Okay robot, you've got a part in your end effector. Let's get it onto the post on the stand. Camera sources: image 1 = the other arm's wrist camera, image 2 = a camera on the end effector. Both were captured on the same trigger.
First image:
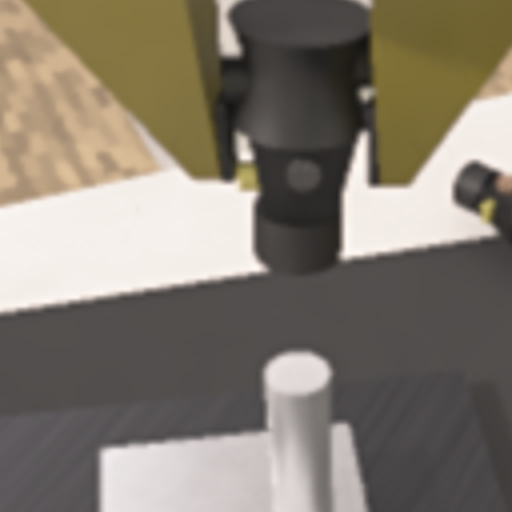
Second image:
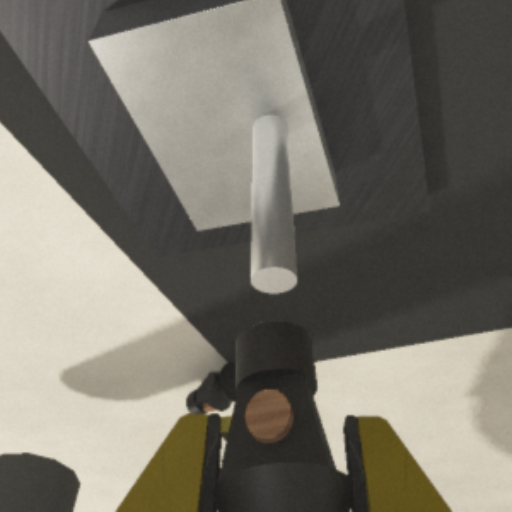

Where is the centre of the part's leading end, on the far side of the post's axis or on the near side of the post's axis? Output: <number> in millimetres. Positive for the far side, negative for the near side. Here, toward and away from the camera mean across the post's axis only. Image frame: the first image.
9.0

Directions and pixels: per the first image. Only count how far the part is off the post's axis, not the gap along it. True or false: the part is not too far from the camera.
False

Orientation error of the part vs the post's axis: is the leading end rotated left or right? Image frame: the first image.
Left

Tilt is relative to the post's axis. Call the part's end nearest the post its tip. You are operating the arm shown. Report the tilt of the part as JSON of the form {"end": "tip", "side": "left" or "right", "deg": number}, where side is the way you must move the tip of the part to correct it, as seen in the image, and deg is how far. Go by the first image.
{"end": "tip", "side": "right", "deg": 3}

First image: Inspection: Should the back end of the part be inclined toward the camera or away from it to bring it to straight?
The back end should be inclined 3° toward the camera.

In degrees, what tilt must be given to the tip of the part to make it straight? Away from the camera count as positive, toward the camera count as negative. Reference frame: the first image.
+3°

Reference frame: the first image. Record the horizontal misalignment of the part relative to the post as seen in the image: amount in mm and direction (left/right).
1.2 mm right

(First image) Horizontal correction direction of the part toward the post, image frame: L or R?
L
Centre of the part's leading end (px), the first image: (297, 252)
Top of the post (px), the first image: (297, 373)
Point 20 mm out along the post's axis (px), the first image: (292, 282)
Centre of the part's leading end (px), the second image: (273, 341)
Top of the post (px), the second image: (273, 280)
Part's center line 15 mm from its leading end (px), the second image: (278, 420)
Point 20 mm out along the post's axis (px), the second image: (275, 363)
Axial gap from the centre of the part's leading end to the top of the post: 19.7 mm
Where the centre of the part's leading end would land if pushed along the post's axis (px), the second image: (271, 258)
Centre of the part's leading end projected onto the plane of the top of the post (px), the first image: (302, 341)

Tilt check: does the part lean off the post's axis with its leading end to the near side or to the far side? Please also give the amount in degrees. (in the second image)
Far side, 3 degrees

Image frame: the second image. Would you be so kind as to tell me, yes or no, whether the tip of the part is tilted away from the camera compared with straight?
Yes

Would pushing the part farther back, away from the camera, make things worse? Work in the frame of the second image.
No

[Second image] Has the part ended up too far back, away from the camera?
No
